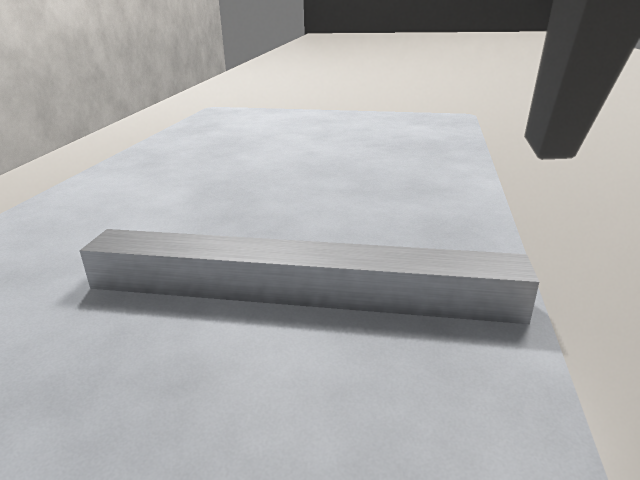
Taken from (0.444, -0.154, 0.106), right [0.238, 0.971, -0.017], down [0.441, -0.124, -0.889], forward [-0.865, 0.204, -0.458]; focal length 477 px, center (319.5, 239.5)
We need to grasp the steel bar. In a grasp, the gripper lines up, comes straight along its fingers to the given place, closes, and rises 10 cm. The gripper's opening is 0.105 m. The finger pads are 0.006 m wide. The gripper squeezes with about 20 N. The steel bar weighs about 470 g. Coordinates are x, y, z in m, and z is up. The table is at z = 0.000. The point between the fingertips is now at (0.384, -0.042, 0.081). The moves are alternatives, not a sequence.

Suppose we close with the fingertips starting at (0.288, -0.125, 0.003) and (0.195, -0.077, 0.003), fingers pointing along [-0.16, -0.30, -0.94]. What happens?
A finger hits the steel bar on the way in.

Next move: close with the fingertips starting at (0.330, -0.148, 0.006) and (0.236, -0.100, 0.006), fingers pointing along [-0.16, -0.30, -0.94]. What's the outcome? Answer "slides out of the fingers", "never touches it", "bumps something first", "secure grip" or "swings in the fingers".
secure grip

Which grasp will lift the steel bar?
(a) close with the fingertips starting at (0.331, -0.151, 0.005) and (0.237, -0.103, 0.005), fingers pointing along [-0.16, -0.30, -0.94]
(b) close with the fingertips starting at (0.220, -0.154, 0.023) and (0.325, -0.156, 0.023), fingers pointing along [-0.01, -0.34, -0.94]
(a)
